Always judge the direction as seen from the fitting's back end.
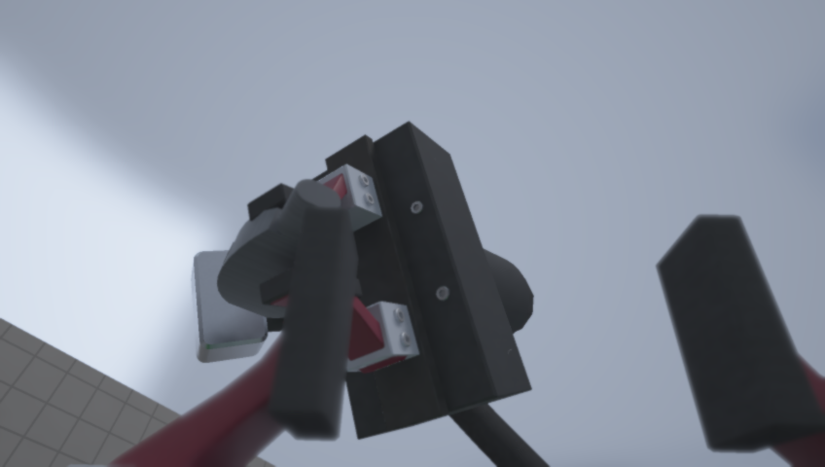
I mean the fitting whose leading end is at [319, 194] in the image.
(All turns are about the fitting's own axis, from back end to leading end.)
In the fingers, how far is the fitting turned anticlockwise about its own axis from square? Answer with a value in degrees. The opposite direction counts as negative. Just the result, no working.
28.6
